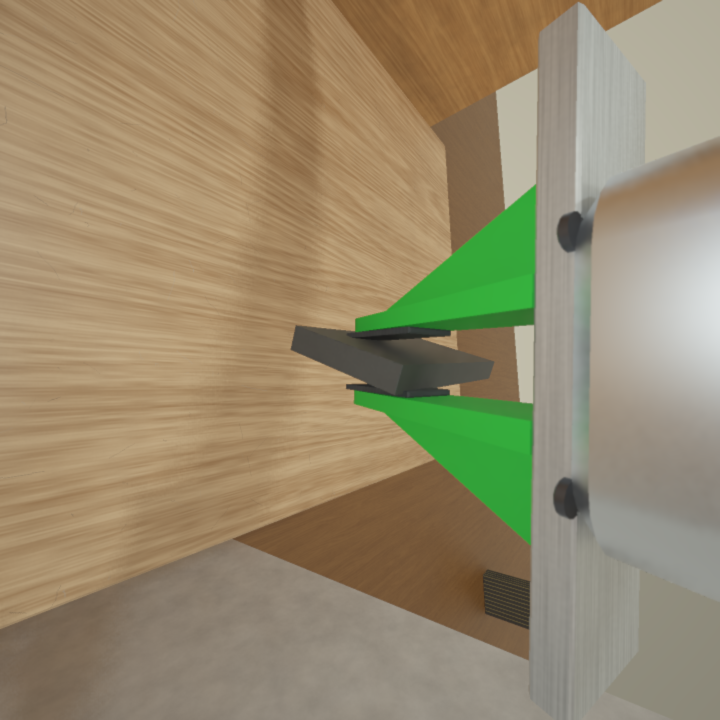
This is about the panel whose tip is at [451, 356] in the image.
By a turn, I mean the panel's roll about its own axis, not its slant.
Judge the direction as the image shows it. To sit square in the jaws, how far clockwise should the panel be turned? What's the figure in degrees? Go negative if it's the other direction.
-17
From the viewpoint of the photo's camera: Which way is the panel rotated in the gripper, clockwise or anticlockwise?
Clockwise
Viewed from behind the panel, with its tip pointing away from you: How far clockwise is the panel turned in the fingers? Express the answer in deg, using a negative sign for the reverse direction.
17
